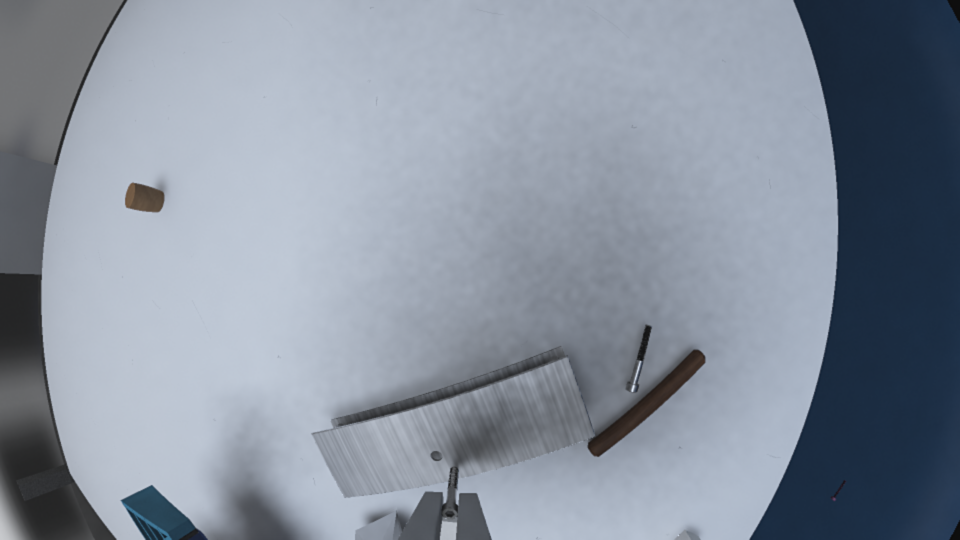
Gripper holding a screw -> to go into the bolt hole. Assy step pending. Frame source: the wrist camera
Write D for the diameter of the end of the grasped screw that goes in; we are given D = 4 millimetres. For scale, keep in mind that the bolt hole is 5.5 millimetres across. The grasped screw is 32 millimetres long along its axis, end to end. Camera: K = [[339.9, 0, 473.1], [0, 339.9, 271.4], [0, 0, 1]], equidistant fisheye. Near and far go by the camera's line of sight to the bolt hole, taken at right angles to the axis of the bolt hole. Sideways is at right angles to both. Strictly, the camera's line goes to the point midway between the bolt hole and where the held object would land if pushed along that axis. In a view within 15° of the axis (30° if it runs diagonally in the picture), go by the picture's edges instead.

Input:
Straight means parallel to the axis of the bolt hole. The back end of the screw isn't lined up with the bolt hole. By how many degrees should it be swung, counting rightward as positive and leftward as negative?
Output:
-7°
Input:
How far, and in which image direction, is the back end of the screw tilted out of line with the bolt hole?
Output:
7° to the right
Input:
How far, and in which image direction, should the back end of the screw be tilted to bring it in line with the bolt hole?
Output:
7° to the left
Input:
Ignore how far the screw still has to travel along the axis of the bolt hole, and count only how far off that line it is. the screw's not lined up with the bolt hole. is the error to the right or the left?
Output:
to the right
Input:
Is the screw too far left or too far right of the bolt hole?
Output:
right
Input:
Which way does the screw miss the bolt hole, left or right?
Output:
right
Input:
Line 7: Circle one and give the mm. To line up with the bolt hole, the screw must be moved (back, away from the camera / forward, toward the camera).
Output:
Forward, toward the camera, 1.6 mm
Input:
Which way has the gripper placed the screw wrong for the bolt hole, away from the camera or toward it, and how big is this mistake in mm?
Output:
Away from the camera, 1.6 mm.
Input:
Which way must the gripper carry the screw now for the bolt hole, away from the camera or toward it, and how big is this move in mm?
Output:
Toward the camera, 1.6 mm.
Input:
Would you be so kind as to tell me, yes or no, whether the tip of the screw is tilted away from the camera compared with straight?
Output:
Yes
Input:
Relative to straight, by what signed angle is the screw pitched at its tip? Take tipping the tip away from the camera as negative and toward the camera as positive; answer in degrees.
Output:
-3°
